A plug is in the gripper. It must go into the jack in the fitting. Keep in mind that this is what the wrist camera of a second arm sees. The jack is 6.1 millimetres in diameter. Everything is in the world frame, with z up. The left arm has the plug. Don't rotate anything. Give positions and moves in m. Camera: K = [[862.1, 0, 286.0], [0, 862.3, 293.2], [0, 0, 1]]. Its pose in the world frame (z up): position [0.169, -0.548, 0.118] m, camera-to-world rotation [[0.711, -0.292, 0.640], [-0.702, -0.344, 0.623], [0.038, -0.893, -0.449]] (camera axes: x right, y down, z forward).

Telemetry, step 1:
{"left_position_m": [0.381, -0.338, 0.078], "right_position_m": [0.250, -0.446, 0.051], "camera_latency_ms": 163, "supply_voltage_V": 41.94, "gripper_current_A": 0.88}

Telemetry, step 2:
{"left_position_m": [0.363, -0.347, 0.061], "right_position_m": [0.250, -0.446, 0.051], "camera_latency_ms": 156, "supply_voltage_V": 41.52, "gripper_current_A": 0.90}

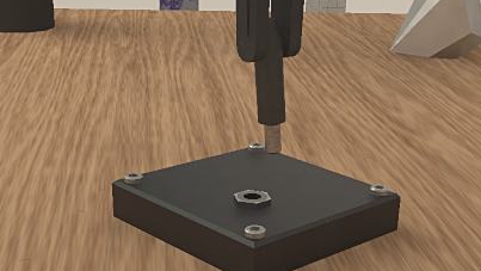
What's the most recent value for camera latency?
156 ms
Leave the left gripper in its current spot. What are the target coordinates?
[0.363, -0.347, 0.061]
